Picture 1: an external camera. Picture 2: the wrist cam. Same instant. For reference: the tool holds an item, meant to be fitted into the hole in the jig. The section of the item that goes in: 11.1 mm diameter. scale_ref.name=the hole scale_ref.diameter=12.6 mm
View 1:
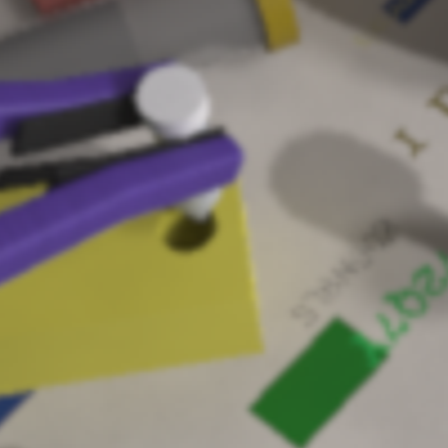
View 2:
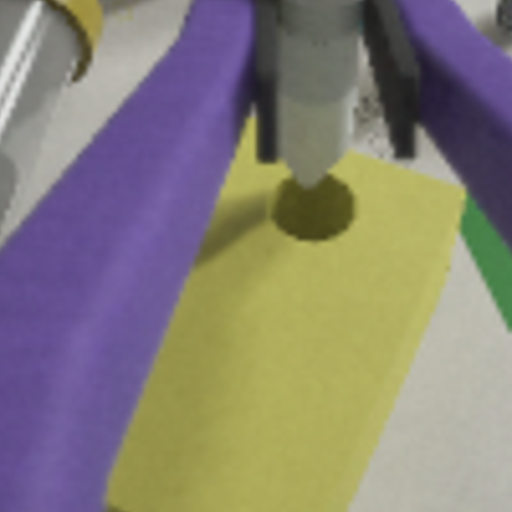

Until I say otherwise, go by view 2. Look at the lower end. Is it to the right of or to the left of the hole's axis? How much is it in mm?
0.9 mm left
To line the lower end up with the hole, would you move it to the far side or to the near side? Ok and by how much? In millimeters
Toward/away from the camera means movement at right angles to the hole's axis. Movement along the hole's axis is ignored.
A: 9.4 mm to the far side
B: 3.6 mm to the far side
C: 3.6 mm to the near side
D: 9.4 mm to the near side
C
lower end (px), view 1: (199, 212)
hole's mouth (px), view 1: (187, 226)
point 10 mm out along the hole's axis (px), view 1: (181, 202)
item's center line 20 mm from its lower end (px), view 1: (188, 164)
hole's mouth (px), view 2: (312, 206)
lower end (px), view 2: (308, 179)
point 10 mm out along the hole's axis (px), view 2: (315, 162)
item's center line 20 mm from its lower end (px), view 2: (313, 87)
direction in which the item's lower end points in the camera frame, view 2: [-0.04, 0.71, 0.70]
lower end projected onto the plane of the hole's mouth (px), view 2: (307, 185)
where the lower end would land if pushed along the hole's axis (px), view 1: (200, 216)
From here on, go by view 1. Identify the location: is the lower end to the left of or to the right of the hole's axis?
right
